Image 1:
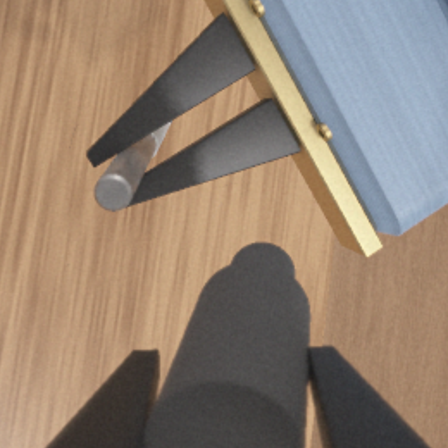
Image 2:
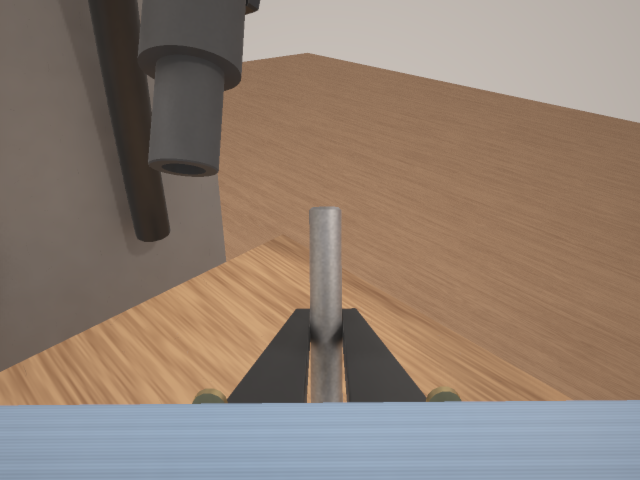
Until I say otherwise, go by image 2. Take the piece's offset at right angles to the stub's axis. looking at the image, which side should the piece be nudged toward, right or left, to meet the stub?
right

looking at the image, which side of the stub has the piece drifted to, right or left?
left

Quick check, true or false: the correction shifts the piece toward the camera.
False

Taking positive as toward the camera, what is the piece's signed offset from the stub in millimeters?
+15.3 mm

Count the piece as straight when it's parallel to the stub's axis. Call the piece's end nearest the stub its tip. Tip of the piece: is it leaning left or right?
Left.

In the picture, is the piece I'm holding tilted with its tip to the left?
Yes

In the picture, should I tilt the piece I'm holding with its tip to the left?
No

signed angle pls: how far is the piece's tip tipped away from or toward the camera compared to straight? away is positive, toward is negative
-6°
